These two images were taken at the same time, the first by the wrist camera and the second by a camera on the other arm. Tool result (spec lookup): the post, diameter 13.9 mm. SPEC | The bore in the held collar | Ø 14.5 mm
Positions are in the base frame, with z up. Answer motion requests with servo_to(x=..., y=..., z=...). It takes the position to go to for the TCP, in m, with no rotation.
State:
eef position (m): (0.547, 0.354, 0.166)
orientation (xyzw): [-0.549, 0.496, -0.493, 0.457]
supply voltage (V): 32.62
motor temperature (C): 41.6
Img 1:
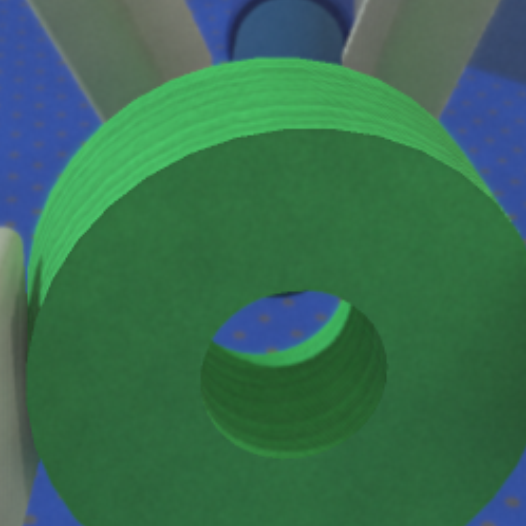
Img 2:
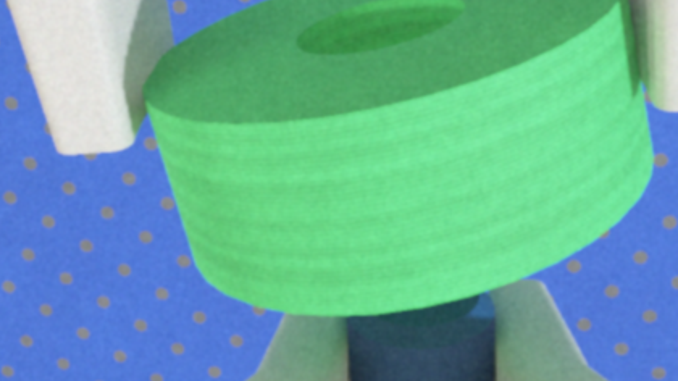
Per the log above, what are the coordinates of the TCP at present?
(0.547, 0.354, 0.166)
